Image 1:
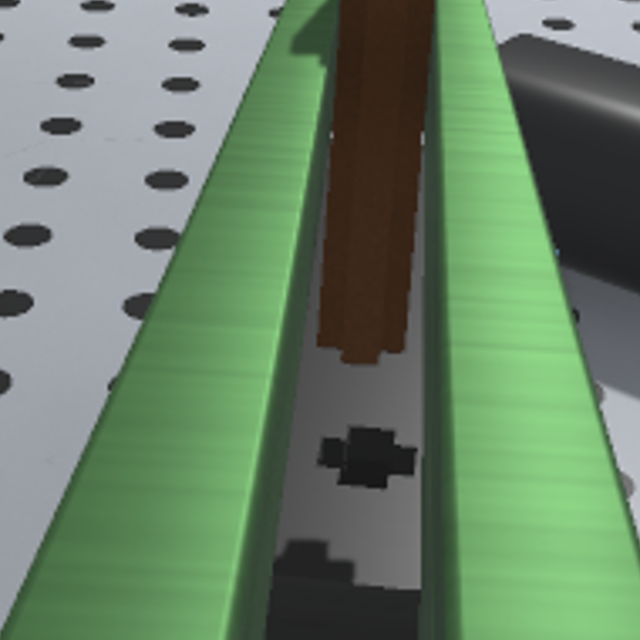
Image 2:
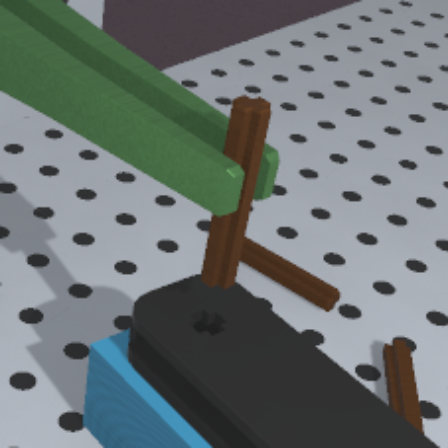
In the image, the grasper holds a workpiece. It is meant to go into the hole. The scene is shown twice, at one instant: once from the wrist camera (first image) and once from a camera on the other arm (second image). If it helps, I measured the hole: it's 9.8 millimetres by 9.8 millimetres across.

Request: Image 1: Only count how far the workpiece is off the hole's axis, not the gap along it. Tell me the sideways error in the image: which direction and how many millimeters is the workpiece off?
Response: Left, 1.4 mm
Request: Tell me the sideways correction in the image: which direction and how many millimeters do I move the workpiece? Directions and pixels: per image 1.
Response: Right, 1.4 mm
